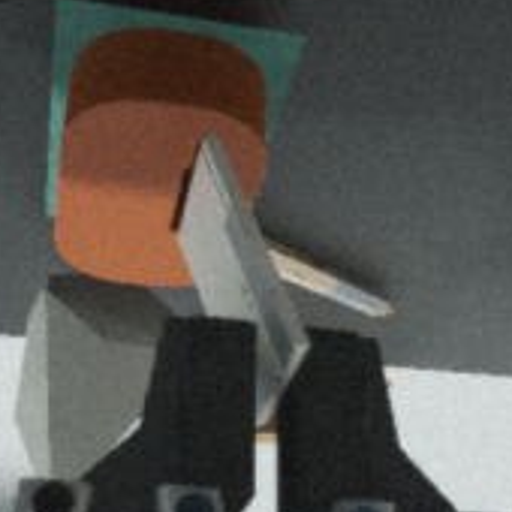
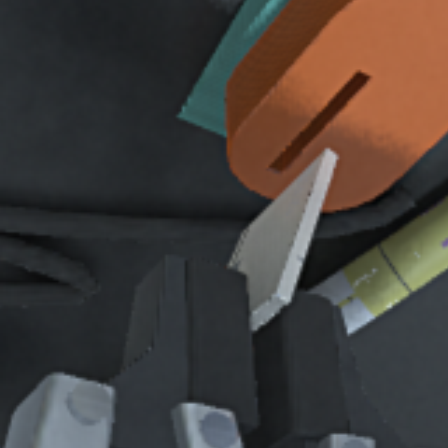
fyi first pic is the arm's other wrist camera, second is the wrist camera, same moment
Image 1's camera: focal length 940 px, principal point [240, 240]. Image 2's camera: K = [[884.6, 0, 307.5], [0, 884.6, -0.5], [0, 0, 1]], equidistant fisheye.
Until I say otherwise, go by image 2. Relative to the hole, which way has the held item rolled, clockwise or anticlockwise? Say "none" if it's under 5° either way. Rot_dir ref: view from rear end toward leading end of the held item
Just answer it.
none

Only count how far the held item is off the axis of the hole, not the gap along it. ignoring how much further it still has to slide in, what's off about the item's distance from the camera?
it's too far

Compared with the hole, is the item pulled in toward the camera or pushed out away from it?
Pushed out

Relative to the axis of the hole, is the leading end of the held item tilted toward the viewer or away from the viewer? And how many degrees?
13° away

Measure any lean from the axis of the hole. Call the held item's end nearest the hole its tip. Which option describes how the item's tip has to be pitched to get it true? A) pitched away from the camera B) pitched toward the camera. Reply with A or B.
B
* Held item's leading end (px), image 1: [195, 189]
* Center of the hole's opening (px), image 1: [188, 189]
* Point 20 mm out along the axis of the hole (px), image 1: [182, 303]
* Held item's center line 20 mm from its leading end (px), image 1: [245, 309]
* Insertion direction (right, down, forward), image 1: [0.02, -0.84, 0.54]
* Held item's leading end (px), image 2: [288, 195]
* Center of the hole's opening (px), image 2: [318, 125]
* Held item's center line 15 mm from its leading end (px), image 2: [264, 257]
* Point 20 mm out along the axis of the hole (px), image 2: [334, 224]
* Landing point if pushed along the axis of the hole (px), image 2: [284, 163]
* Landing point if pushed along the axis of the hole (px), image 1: [197, 150]
